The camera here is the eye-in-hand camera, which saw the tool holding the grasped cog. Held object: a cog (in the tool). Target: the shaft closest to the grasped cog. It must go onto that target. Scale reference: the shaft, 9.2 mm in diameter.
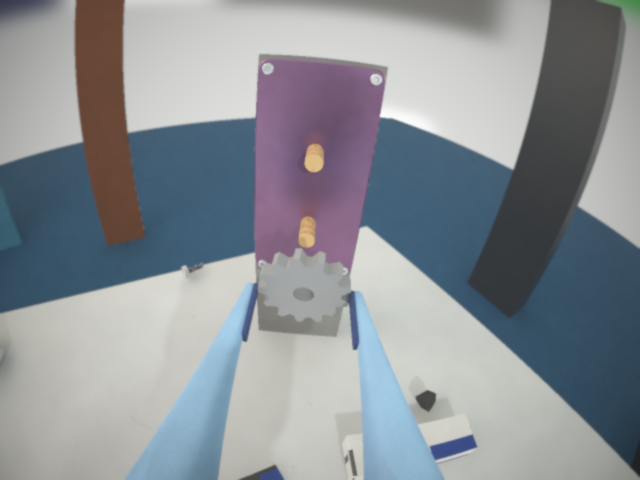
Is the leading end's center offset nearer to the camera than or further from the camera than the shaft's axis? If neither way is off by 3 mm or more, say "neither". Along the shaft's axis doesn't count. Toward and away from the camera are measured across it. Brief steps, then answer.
Leading end at [305, 283], shaft at [306, 240]
Gap along the axis ≈ 35.6 mm
Pushed straight on, it lands at [308, 241]
Its miss has a component of 0.5 px further from the camera
Scale that way ≈ 1.46 px/mm
Offset = 0.5 / 1.46 = 0.3 mm
So: neither

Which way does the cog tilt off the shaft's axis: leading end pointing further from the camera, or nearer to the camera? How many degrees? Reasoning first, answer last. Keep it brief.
Leading end at [305, 283]
10 mm back along its center line: [302, 299]
If it were straight, that would be at [304, 297]
The difference has a component of 1.5 px further from the camera
At about 1.57 px/mm, that's 1.5 / 1.57 = 1.0 mm
Its tail end leans asin(1.0 / 10) = 6° that way, so its leading end points nearer to the camera
So: Nearer, 6 degrees

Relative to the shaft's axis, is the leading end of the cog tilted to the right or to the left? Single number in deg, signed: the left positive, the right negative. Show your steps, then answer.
Leading end at [305, 283]
10 mm back along its center line: [302, 299]
If it were straight, that would be at [304, 297]
The difference has a component of 1.4 px to the left
At about 2.23 px/mm, that's 1.4 / 2.23 = 0.6 mm
Its tail end leans asin(0.6 / 10) = 3° that way, so its leading end points to the right
So: -3

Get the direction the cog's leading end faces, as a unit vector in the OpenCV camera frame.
[0.08, -0.62, 0.78]
